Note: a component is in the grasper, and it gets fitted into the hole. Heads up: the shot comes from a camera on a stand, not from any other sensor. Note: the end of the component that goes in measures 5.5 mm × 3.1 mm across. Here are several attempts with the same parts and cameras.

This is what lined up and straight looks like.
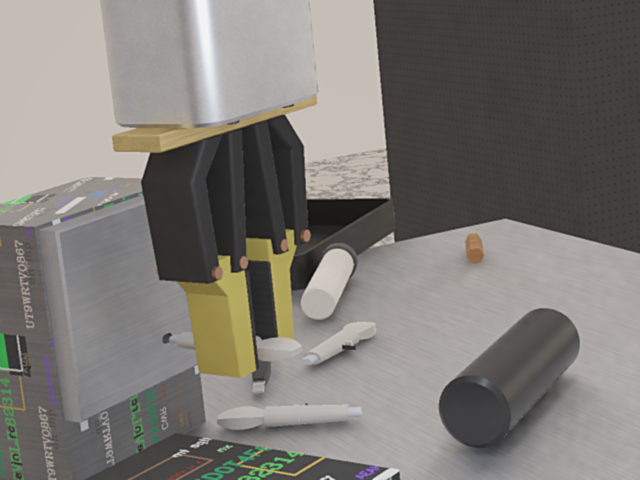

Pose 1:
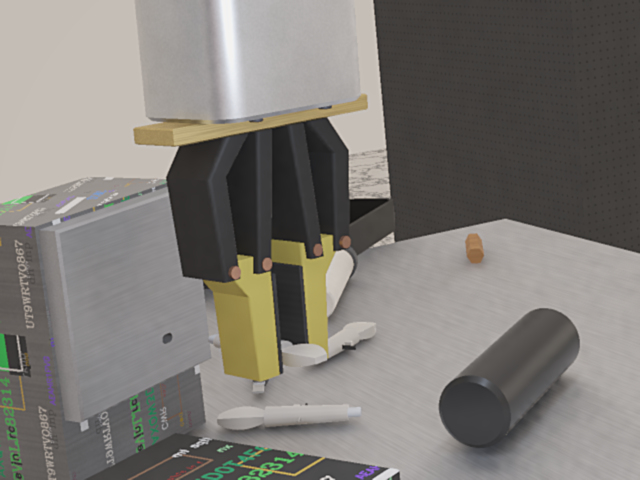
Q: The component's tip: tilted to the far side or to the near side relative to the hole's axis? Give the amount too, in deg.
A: 10 degrees to the far side
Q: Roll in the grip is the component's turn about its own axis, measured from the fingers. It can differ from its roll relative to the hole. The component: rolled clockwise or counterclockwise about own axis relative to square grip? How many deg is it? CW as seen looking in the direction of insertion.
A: 0 degrees
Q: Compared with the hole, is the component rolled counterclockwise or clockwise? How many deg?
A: 2 degrees clockwise
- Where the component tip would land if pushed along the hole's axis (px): (175, 335)
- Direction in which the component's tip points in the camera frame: [-0.71, -0.08, 0.70]
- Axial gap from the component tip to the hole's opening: 18.4 mm

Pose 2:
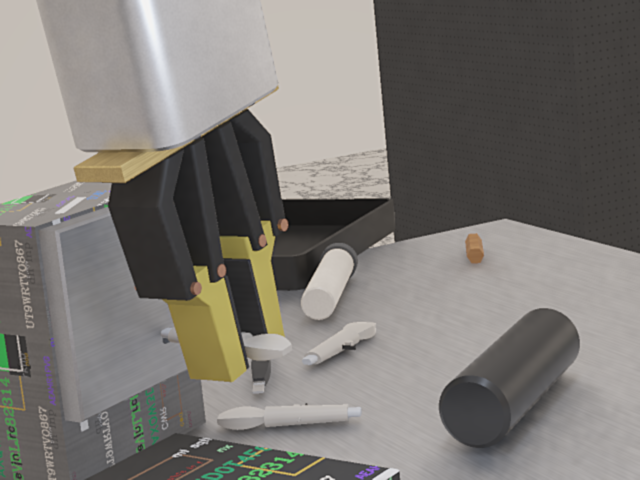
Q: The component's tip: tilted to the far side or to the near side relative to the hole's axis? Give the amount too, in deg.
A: 0 degrees
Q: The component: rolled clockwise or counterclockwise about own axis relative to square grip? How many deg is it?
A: 4 degrees clockwise
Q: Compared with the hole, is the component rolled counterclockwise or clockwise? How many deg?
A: 5 degrees counterclockwise
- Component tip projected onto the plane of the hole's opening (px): (163, 332)
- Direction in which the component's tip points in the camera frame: [-0.82, -0.08, 0.56]
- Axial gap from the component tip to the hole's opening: 0.8 mm
